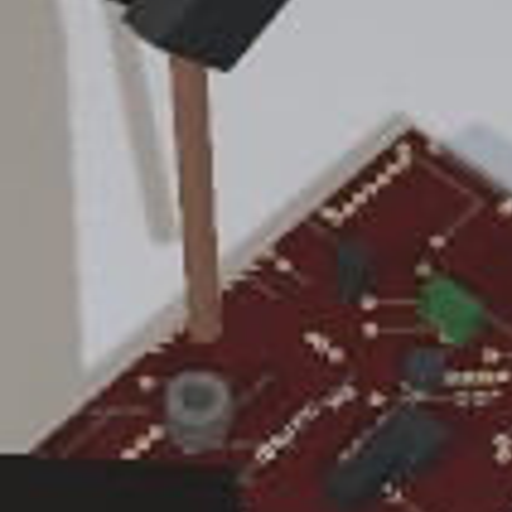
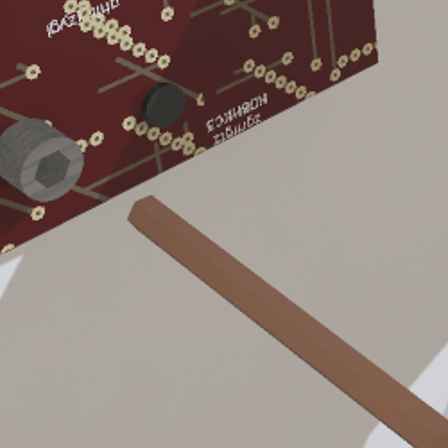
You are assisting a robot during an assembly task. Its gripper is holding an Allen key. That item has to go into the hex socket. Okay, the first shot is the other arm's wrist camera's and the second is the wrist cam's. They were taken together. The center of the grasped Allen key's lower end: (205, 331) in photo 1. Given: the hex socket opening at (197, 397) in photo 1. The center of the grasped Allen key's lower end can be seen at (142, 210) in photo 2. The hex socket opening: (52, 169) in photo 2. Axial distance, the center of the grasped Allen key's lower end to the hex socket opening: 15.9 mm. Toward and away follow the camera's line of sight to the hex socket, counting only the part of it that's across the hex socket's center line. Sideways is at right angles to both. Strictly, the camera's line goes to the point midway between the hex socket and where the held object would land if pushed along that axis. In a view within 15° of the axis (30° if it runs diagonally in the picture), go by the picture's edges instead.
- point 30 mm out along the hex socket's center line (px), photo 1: (199, 239)
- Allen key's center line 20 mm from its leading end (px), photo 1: (197, 213)
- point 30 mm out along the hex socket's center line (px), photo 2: (222, 289)
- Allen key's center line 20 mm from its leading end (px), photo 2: (267, 307)
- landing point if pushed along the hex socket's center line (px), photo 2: (56, 151)
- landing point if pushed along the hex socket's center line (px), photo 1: (203, 411)

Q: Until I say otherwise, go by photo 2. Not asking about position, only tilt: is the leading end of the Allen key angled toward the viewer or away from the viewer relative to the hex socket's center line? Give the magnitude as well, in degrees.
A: 3° toward

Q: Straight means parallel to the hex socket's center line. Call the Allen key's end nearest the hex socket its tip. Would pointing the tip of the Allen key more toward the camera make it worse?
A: Yes

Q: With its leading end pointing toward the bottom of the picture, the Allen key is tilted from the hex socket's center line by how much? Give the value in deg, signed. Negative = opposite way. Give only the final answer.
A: -2

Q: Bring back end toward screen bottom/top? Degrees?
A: Toward screen top, 2°

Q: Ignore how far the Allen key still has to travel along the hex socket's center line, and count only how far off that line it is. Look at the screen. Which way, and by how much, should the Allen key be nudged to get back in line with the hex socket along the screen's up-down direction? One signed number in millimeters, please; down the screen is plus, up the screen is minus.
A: +2 mm

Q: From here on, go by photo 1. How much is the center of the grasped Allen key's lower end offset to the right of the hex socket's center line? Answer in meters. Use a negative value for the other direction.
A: 0.001

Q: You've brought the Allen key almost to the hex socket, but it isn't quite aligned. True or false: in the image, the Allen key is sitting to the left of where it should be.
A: False

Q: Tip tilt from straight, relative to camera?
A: 3° toward the camera.

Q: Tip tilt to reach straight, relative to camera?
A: 3° away from the camera.
